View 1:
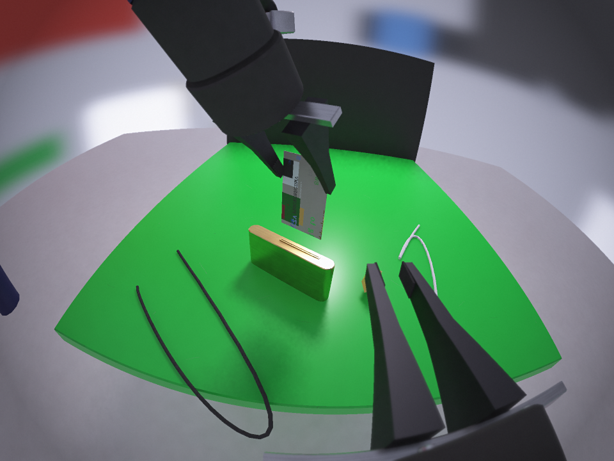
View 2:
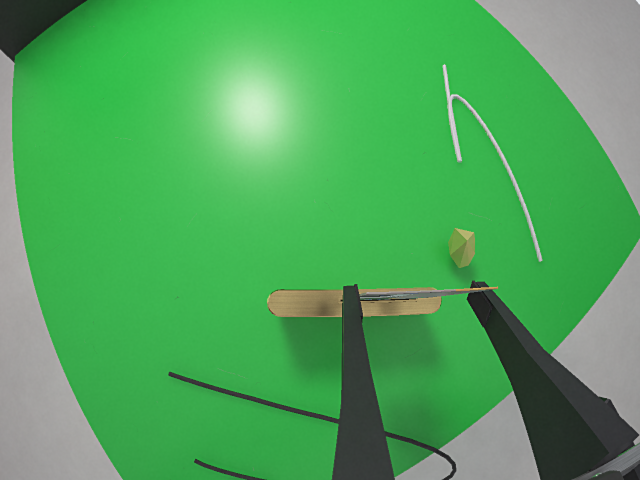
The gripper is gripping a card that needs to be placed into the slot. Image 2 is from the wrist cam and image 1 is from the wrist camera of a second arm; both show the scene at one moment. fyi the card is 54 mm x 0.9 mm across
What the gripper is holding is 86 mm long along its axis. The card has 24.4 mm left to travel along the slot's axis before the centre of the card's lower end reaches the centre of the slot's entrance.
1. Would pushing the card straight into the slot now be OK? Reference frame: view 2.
Yes. It's lined up and straight, so slide it straight in.
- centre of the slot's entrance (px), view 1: [299, 247]
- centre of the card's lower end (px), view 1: [300, 230]
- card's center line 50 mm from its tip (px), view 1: [303, 190]
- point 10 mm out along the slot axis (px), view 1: [299, 241]
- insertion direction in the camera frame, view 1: [-0.08, 0.83, 0.55]
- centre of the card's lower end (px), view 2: [386, 298]
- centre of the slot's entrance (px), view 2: [379, 299]
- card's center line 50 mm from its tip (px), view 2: [409, 295]
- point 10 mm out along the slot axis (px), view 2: [382, 299]
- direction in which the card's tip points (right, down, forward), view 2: [0.00, 0.21, 0.98]
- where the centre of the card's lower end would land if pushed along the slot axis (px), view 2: [379, 299]
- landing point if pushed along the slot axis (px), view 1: [299, 247]

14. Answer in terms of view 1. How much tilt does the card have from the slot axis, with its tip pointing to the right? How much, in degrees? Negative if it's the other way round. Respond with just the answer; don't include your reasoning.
0
